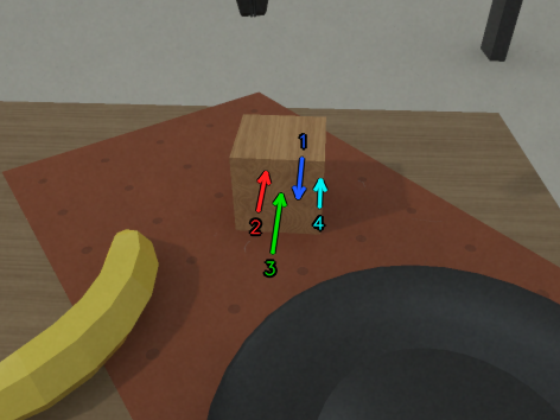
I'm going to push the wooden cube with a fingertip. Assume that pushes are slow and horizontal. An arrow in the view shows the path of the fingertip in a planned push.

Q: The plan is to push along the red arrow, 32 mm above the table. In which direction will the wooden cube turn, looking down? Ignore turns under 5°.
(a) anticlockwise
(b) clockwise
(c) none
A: b
